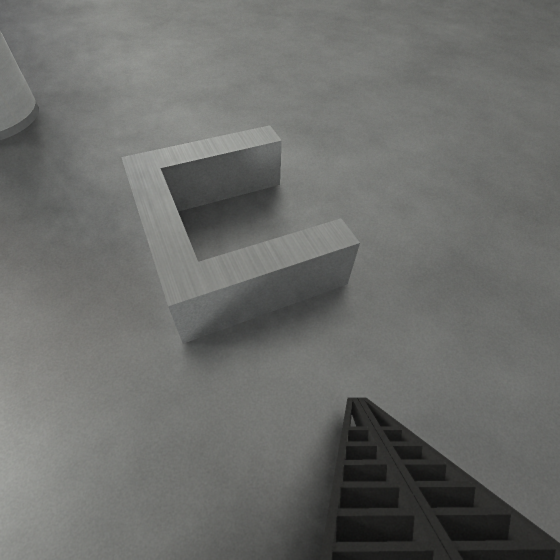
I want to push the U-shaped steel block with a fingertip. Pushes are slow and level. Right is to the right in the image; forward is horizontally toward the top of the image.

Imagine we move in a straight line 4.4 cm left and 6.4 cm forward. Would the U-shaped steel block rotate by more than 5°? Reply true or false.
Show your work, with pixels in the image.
The push goes from (356, 404) to (238, 258).
In the image, it goes mostly up.
The center of mass is at (214, 224). Projected to the push's height, it's at (215, 230).
The push's line passes through the center of mass.
Pushing up, through the center of mass, slides it with almost no turn.
Answer: false
